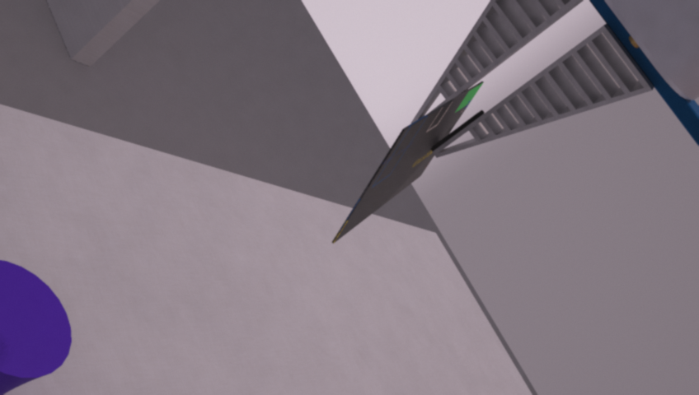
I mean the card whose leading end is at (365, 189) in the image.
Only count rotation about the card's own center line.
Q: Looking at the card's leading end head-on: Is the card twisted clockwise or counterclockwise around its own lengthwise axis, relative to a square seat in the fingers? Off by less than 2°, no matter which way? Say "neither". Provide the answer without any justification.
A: counterclockwise
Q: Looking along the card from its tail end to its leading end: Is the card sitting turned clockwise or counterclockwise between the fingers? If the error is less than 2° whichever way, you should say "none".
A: clockwise
